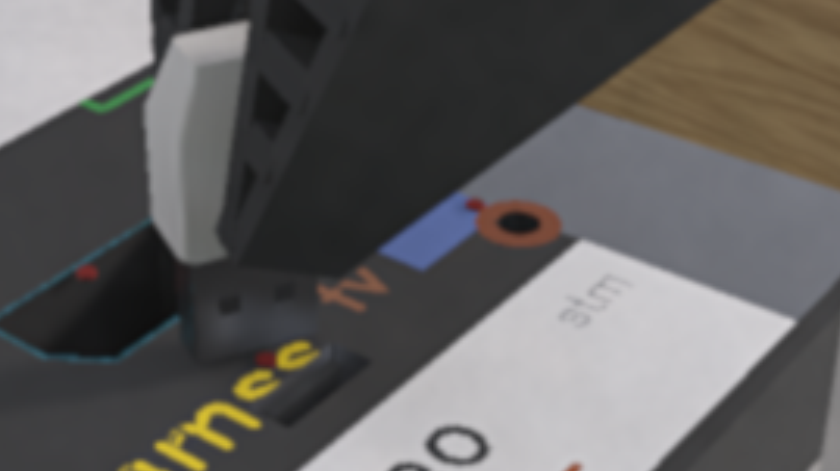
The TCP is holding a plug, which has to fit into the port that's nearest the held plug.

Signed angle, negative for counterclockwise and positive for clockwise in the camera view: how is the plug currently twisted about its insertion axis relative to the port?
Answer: 28°
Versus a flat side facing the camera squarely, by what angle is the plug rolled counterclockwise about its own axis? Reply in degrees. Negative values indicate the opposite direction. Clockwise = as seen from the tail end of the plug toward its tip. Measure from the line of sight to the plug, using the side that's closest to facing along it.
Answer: 21
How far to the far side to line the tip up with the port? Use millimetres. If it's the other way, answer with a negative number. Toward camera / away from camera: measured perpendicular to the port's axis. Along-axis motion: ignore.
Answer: -5
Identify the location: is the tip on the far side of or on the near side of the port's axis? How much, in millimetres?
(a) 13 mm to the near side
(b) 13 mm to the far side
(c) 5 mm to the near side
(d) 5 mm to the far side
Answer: d
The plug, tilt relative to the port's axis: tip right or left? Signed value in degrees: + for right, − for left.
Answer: 0
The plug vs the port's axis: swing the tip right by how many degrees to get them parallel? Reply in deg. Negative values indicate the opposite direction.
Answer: 0
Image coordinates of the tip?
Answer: (249, 337)
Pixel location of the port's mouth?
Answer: (311, 384)
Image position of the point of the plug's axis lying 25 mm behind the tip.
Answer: (242, 88)
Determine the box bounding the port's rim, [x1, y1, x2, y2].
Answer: [247, 342, 374, 428]
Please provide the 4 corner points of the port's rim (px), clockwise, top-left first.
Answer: (247, 407), (332, 342), (374, 361), (289, 428)
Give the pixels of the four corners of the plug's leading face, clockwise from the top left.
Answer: (179, 339), (300, 308), (319, 334), (196, 367)
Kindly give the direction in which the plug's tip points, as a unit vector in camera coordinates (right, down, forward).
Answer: [0.05, 0.76, 0.64]
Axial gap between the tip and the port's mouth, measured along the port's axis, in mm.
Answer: 2 mm
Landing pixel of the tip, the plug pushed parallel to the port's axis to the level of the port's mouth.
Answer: (249, 351)
